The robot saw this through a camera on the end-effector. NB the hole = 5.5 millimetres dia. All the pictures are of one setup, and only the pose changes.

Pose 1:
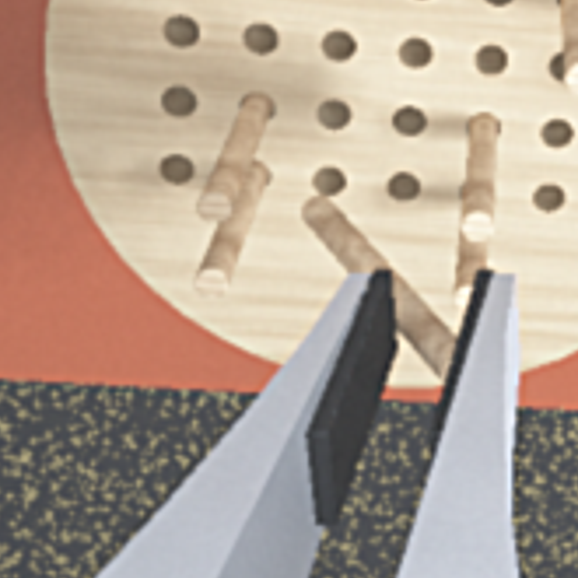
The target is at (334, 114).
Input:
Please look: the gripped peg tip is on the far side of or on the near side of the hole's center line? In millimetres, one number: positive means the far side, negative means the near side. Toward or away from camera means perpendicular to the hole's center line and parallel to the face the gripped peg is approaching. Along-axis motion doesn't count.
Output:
+0.5
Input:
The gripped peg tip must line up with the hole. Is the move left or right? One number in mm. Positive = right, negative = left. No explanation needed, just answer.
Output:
-1.4

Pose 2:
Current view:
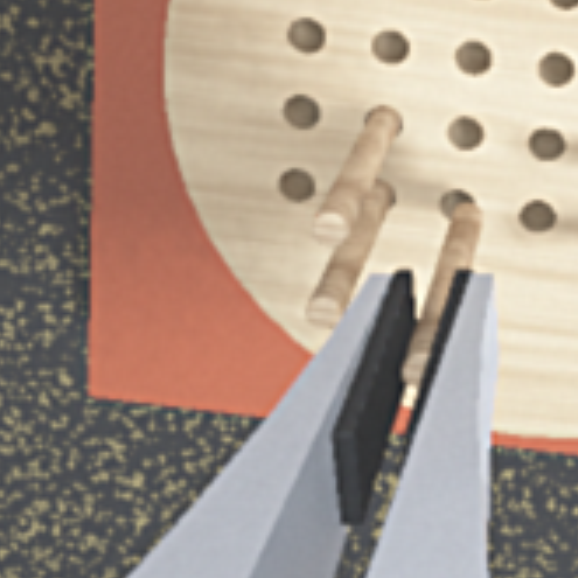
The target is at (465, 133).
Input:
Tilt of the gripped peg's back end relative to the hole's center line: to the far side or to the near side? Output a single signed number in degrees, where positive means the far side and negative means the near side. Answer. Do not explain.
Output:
-5
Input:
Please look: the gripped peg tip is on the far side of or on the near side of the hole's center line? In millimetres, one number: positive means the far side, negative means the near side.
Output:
+10.1
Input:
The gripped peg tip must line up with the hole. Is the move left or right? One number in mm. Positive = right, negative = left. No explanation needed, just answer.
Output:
-4.2

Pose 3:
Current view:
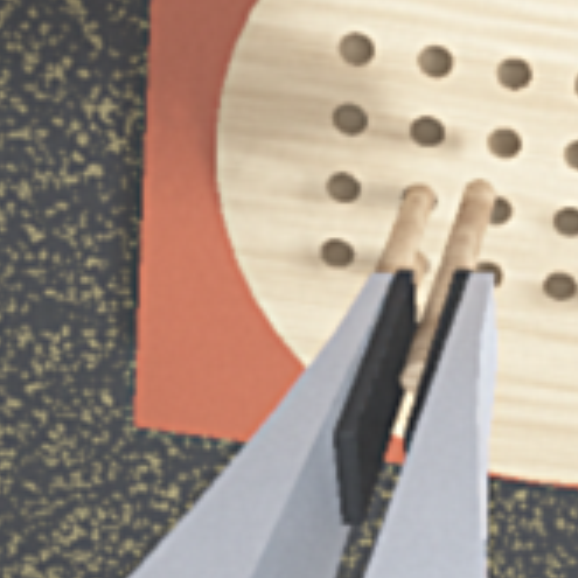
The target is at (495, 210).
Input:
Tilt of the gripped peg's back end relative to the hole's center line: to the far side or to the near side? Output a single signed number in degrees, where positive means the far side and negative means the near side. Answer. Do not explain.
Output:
-1
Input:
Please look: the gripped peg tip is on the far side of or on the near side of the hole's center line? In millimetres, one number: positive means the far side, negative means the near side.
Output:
-10.5
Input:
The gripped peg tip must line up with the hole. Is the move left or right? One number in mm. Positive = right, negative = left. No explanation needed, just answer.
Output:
+2.9

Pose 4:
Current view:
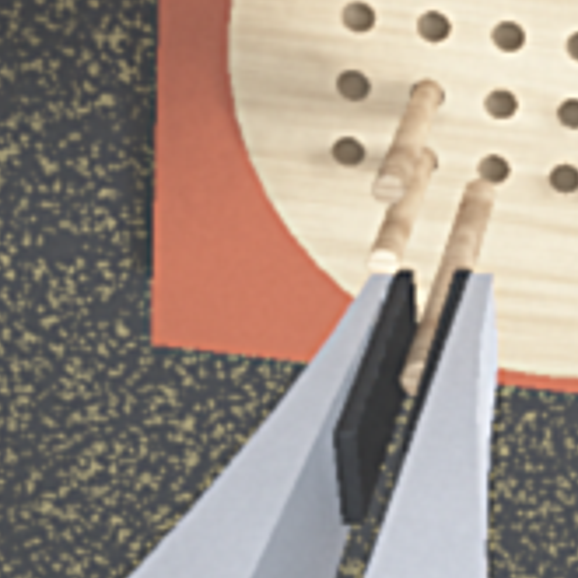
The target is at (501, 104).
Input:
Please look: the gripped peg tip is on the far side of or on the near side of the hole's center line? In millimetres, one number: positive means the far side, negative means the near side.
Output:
+1.8
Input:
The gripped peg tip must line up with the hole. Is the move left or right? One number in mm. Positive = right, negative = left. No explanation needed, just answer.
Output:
-0.5

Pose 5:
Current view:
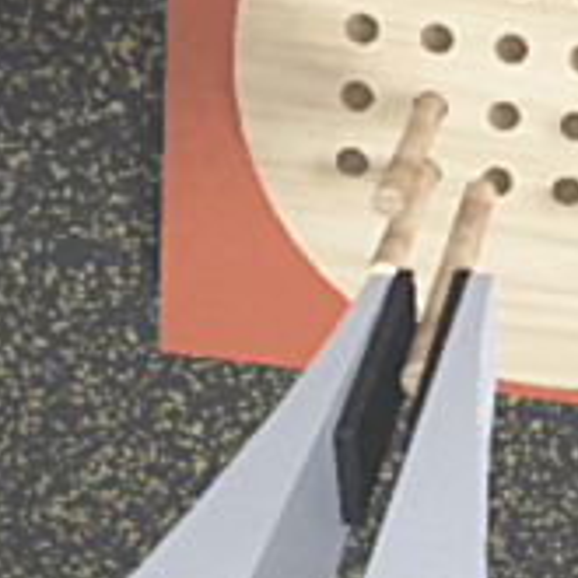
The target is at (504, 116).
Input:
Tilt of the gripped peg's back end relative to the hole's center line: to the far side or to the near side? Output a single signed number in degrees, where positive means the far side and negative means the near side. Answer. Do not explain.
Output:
0
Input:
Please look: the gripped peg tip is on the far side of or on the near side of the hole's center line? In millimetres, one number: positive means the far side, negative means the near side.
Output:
0.0
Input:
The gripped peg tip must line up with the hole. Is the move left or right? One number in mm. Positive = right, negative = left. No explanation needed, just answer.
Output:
0.0

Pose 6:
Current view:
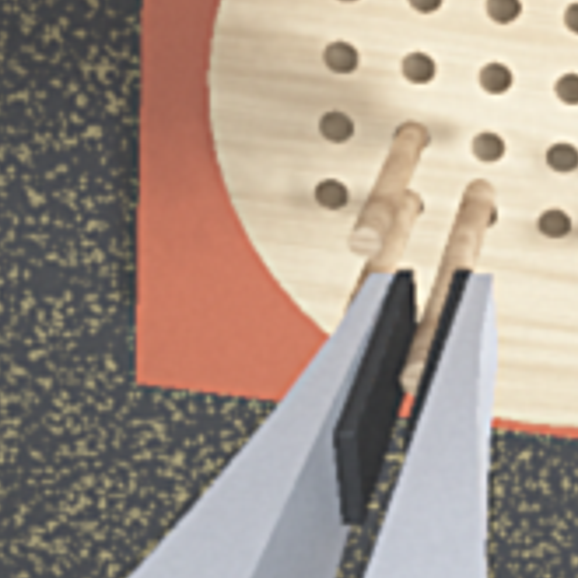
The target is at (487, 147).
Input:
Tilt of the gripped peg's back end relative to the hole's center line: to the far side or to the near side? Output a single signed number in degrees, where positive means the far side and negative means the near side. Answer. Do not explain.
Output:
0
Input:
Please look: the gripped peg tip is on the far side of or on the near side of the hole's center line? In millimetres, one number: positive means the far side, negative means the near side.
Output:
-2.0
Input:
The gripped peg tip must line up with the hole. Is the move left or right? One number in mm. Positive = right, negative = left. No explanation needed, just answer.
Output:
-1.0

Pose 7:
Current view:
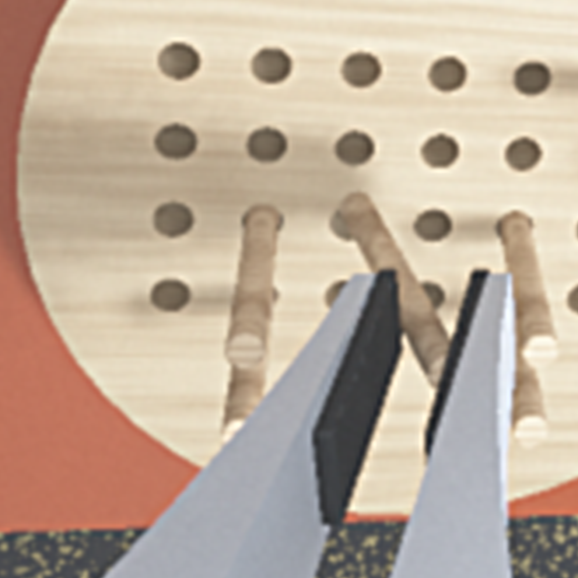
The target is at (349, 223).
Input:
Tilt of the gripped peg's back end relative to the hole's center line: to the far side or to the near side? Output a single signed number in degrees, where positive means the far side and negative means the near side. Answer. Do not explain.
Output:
-1
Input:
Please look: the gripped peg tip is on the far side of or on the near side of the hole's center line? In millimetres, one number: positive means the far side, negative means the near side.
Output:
-3.1
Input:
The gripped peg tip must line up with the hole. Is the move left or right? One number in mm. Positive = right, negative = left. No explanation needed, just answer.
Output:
-0.8

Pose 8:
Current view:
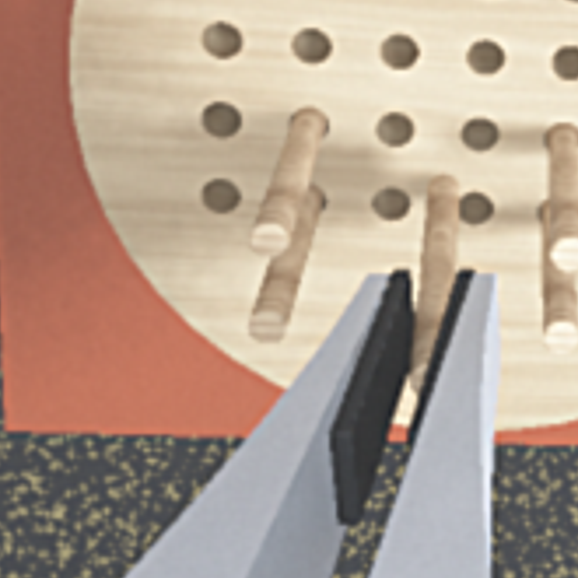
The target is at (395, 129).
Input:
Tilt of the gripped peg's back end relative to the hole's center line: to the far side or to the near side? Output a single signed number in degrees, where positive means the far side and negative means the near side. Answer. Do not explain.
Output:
+1
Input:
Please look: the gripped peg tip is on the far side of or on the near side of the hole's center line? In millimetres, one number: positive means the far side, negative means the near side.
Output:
+7.8
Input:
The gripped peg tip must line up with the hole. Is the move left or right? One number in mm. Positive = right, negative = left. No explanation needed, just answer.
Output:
-8.0
